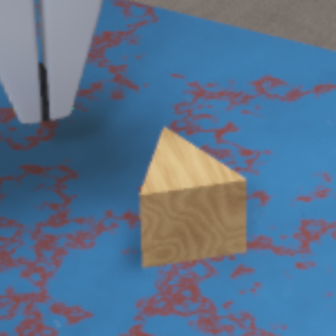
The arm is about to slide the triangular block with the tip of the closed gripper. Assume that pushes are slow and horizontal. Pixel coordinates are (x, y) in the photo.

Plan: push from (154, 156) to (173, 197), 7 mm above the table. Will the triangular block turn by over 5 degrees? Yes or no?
No
